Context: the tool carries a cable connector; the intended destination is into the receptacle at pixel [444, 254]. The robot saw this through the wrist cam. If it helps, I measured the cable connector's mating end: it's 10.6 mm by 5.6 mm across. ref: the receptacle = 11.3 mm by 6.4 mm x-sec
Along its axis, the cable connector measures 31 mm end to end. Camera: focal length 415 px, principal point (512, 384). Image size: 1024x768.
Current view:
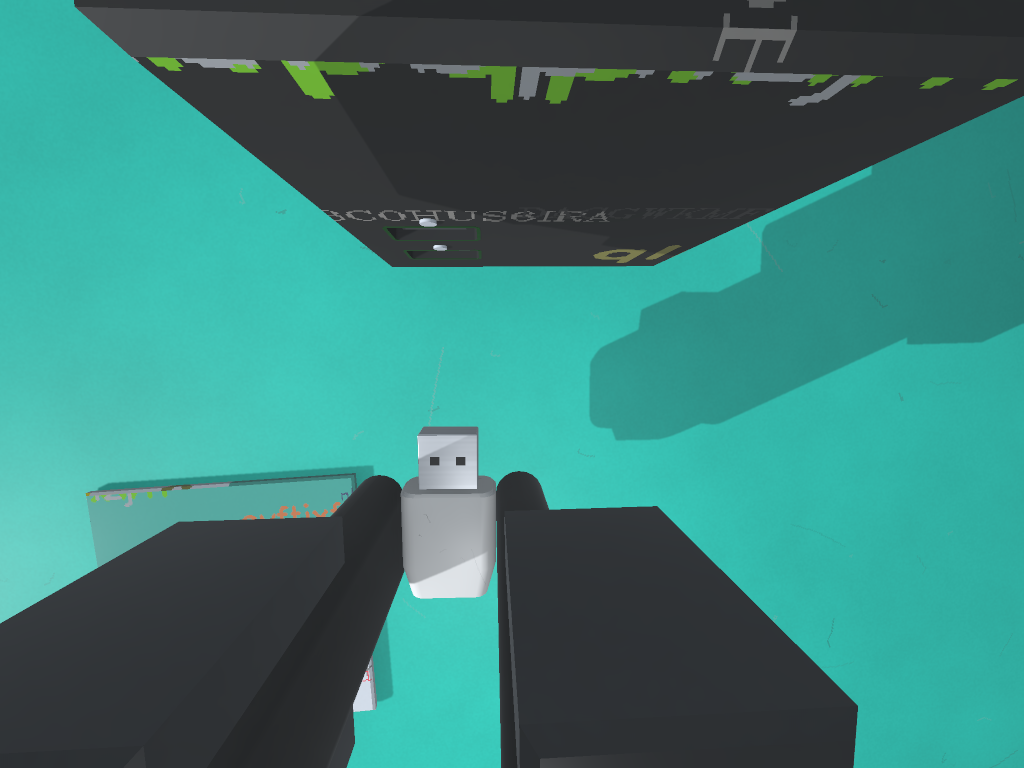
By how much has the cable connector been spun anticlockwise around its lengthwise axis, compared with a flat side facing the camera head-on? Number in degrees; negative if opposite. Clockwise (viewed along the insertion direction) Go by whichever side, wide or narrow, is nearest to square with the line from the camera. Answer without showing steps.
+6

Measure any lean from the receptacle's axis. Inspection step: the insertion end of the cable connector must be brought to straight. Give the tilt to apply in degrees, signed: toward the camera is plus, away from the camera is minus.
-3°

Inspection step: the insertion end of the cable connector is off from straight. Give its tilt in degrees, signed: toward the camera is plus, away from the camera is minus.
3°

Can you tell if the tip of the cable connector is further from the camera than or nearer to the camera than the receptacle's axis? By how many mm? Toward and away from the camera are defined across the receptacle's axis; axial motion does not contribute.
5.2 mm further

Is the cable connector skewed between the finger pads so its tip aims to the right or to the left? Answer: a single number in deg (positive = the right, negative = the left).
+1
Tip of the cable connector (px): (449, 430)
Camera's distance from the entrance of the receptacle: 7.3 cm
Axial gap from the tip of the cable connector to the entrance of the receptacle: 30.5 mm
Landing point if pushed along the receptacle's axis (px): (443, 260)
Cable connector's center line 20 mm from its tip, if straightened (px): (452, 534)
